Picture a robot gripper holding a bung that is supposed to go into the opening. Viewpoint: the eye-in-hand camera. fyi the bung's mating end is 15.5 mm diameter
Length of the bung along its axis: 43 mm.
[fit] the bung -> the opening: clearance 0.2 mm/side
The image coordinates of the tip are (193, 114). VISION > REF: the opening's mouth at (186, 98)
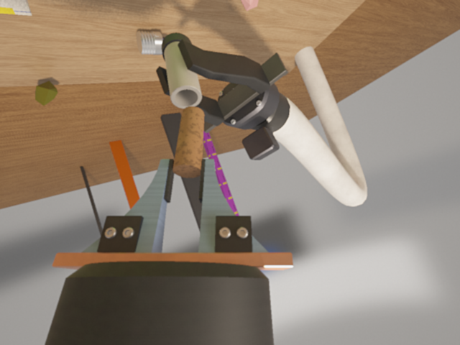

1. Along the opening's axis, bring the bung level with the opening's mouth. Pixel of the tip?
(190, 98)

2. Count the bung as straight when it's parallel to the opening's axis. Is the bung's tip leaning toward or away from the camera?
It's leaning away from the camera.

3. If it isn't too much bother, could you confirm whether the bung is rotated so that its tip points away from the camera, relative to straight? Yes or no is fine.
Yes

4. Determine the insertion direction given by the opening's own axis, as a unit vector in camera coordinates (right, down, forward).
[-0.22, -0.89, 0.40]

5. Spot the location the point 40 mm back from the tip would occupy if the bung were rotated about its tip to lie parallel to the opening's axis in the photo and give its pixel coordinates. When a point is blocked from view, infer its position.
(203, 166)

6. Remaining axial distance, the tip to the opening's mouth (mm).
13.9 mm

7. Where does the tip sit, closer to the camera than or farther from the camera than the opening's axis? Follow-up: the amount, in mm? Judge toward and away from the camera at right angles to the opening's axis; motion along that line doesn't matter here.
farther, 0.9 mm

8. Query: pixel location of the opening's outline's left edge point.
(175, 99)

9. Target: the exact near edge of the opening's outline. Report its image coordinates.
(184, 89)

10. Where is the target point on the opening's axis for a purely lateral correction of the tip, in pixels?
(189, 113)

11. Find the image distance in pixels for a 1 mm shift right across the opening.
1.5

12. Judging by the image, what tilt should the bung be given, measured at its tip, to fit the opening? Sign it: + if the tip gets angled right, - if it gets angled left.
-13°

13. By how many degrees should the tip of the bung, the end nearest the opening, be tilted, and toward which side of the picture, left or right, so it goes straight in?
13° to the left
